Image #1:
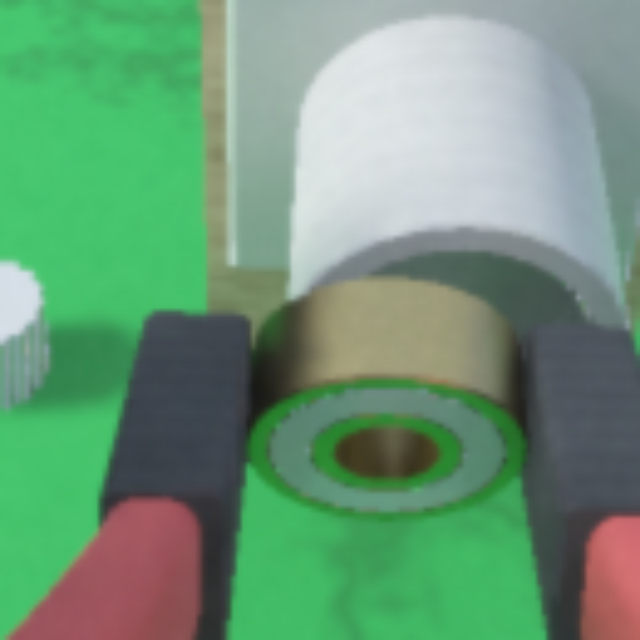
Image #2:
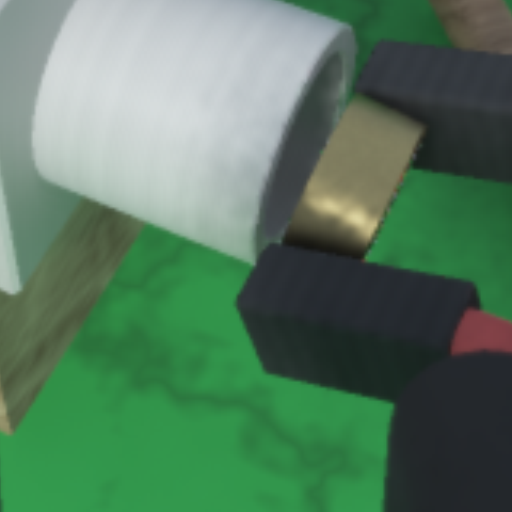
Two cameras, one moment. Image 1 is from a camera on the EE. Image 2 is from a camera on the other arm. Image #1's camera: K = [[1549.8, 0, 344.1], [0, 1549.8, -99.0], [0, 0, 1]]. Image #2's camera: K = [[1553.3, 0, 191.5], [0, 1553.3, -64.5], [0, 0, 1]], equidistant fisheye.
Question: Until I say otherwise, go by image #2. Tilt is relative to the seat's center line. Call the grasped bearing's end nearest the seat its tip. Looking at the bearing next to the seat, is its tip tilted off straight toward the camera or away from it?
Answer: Its tip is tilted off toward the camera.
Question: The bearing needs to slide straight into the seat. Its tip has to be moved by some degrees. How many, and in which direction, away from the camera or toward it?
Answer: 7.5 degrees, away from the camera.
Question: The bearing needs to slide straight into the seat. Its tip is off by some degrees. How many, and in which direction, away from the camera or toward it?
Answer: 7.5 degrees, toward the camera.
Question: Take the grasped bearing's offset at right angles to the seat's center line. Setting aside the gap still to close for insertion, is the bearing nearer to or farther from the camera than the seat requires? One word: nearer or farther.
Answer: nearer
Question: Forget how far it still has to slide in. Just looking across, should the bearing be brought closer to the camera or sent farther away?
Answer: farther away
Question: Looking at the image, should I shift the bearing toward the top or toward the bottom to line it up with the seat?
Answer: Shift it toward the top of the image.
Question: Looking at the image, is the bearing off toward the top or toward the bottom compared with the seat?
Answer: It's off toward the bottom of the image.
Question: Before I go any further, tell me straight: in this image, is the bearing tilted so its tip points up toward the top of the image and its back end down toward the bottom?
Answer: Yes
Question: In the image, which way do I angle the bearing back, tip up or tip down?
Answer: Tip down
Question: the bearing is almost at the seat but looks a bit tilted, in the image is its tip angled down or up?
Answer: its tip is angled up.
